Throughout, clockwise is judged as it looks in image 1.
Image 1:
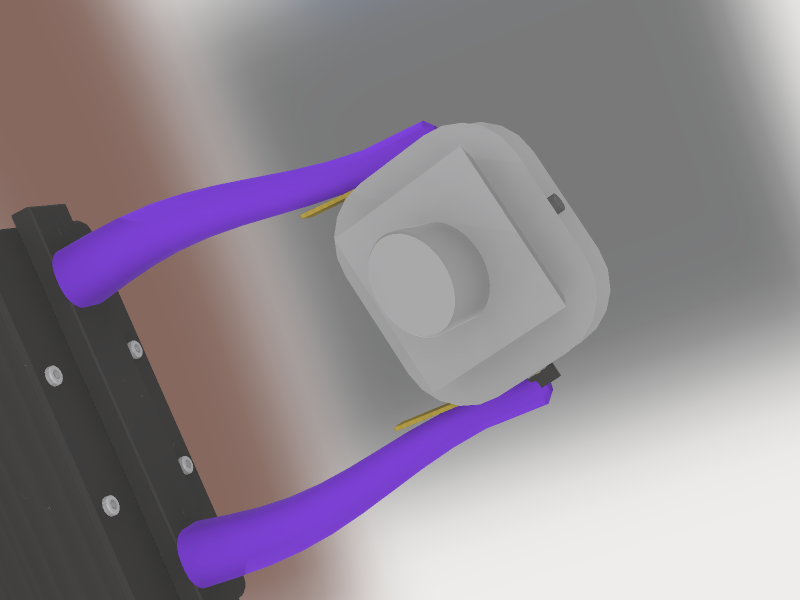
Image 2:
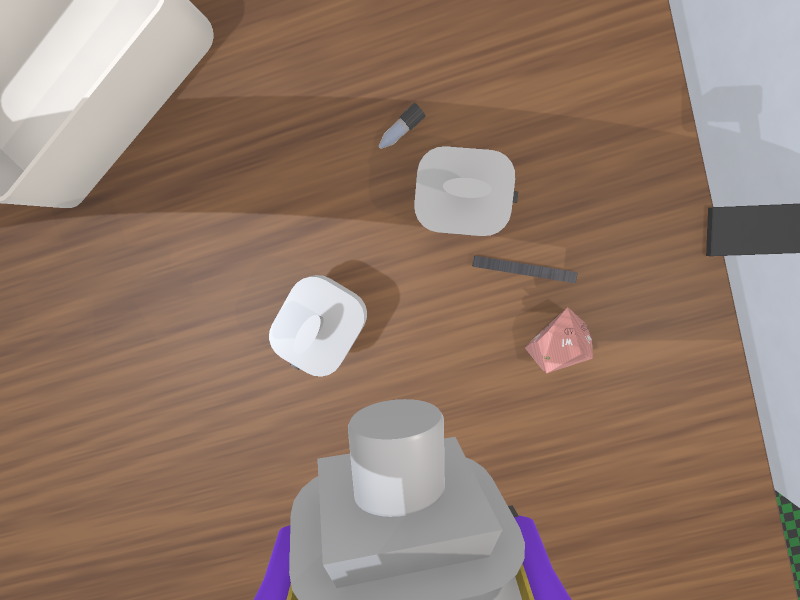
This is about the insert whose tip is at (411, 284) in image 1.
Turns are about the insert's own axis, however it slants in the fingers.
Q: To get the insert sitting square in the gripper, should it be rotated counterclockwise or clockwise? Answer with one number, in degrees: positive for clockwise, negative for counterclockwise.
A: +10
